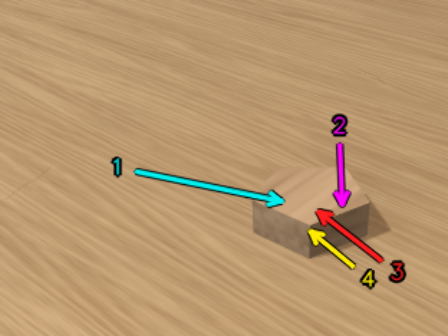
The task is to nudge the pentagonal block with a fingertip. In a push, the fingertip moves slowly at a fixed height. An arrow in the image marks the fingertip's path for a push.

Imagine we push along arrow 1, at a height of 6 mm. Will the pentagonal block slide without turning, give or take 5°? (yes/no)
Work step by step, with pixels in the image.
The push goes from (136, 171) to (281, 201).
In the image, it goes mostly right.
The center of mass is at (310, 207).
The push's line passes through the center of mass.
Pushing right, through the center of mass, slides it with almost no turn.
Answer: yes
